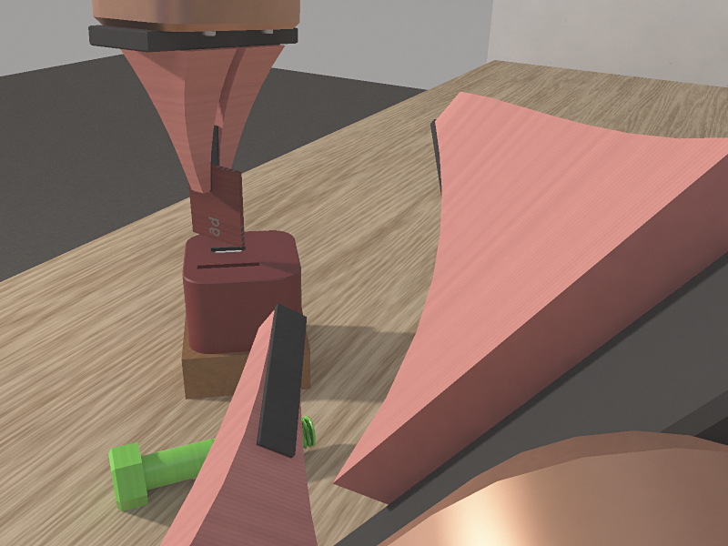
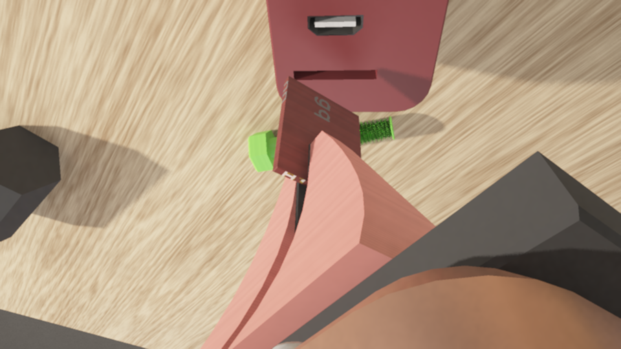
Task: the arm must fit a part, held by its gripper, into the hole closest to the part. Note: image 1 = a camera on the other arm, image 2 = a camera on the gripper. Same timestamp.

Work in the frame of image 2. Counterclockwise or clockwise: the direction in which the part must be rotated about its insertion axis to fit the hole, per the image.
counterclockwise
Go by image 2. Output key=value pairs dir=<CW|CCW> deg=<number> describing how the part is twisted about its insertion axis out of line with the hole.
dir=CW deg=37
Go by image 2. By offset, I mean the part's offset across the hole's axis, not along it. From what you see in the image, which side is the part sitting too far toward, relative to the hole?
The left
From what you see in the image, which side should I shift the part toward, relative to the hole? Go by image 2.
The right
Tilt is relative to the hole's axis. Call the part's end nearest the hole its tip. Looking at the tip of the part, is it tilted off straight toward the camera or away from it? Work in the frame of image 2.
Toward
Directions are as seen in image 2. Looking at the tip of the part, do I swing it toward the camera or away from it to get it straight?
Away
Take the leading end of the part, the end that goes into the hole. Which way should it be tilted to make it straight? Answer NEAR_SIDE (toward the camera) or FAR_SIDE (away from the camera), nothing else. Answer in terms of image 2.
FAR_SIDE
